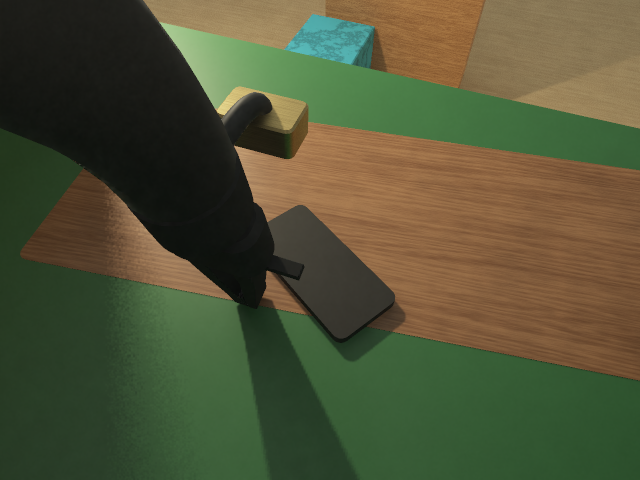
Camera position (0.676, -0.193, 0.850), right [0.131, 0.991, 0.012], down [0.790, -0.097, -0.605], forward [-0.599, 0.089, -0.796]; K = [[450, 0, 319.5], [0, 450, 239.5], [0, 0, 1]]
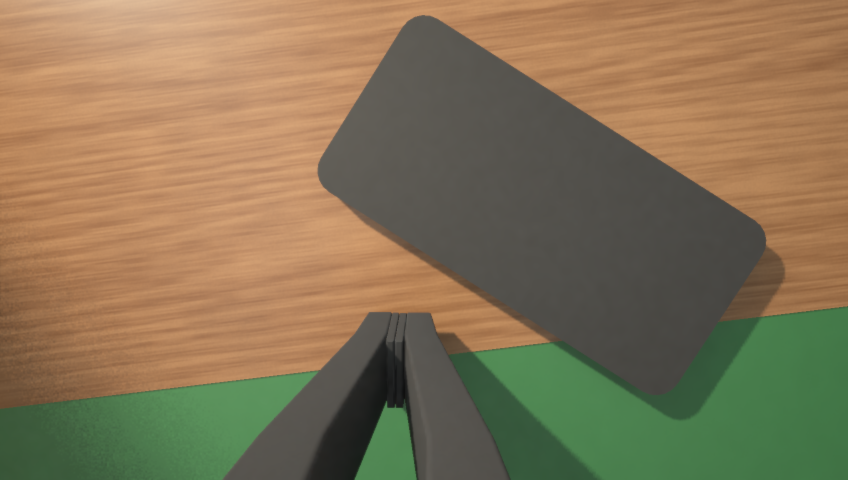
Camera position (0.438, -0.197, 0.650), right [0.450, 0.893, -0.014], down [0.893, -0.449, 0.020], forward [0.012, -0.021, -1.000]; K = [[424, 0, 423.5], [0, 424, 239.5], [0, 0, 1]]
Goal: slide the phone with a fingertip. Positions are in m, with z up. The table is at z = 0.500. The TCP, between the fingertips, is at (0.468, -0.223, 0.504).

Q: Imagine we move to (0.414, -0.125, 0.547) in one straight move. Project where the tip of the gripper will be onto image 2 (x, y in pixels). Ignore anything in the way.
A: (654, 6)

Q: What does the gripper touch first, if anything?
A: Nothing
